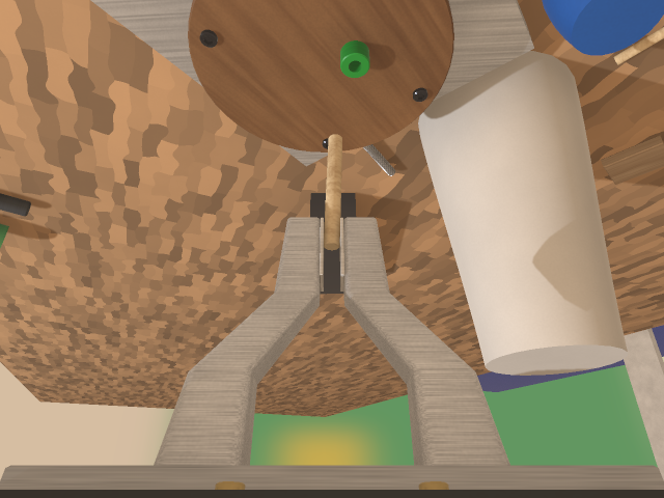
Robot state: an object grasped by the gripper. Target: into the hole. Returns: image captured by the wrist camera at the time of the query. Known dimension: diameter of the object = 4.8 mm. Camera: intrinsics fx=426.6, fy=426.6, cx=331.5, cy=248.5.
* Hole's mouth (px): [355, 66]
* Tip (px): [335, 138]
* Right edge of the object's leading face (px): [342, 138]
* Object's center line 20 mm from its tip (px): [333, 186]
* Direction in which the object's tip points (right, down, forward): [0.03, -0.88, 0.48]
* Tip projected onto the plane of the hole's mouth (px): [335, 66]
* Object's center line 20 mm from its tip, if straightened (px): [335, 187]
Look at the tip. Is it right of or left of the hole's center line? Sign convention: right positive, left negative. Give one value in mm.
-7.6
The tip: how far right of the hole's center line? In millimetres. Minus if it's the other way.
-7.6
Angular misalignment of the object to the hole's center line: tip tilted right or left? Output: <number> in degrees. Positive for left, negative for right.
-2
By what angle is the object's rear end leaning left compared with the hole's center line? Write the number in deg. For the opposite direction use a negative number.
+2
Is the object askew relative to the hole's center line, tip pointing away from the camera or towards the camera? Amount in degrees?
1 degree away
